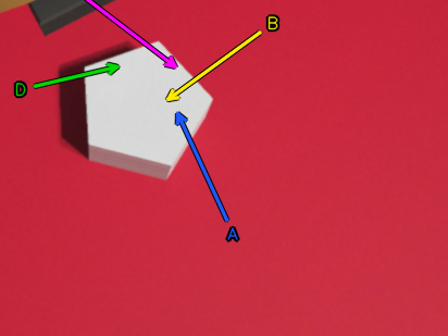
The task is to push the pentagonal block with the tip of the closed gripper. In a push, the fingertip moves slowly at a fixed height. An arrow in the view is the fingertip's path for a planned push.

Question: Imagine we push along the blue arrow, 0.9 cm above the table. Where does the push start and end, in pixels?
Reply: From (226, 219) to (177, 114)

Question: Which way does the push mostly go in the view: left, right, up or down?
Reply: up

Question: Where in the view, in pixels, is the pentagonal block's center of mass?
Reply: (141, 111)

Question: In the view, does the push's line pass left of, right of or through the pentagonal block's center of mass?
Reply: Right of it

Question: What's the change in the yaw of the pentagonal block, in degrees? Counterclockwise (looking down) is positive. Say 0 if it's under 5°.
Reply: 19
